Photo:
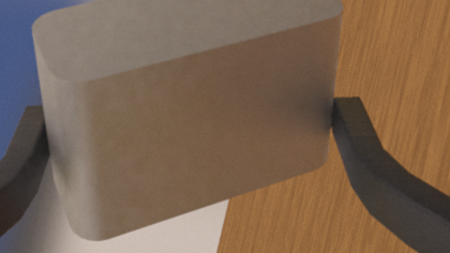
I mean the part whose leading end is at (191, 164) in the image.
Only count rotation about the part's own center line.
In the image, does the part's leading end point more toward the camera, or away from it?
Away

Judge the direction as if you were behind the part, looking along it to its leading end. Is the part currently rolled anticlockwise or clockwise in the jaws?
Anticlockwise
